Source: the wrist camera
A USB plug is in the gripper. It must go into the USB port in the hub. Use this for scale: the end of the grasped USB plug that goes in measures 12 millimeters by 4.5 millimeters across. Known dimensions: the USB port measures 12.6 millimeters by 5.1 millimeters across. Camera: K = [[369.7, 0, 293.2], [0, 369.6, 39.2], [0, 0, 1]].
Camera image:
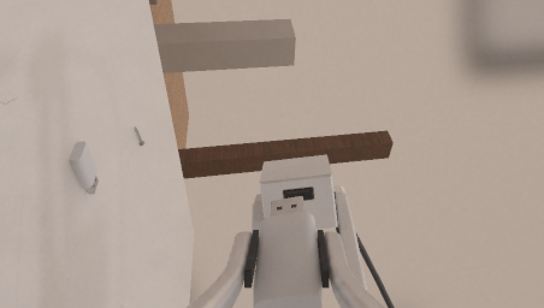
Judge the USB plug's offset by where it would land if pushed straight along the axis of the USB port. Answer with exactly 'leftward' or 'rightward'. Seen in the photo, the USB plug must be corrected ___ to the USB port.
rightward
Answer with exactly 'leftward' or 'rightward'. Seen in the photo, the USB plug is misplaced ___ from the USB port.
leftward
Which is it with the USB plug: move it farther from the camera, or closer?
Move it farther from the camera, 3.8 mm.
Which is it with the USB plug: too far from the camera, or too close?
Too close to the camera, 3.8 mm.
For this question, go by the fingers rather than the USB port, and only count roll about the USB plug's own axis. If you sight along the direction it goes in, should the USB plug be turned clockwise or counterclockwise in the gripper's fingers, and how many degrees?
Clockwise, 9 degrees
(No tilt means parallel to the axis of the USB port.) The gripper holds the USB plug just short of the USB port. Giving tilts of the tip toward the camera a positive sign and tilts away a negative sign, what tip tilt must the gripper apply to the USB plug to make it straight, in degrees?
-7°
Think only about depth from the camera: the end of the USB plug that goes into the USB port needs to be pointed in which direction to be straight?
Away from the camera
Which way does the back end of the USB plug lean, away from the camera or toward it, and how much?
Away from the camera, 7 degrees.
